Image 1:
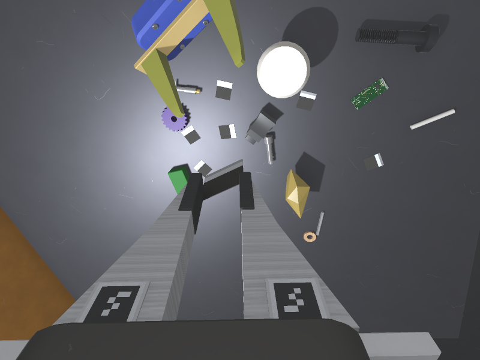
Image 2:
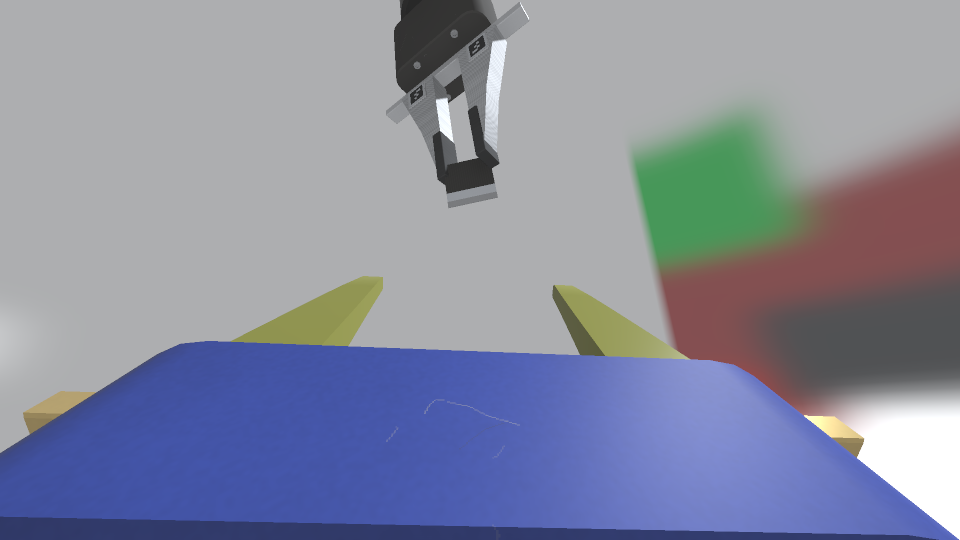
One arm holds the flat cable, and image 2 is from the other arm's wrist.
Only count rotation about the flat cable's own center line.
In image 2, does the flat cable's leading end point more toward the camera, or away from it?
Toward

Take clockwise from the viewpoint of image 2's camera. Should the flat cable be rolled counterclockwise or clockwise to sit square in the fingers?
Counterclockwise
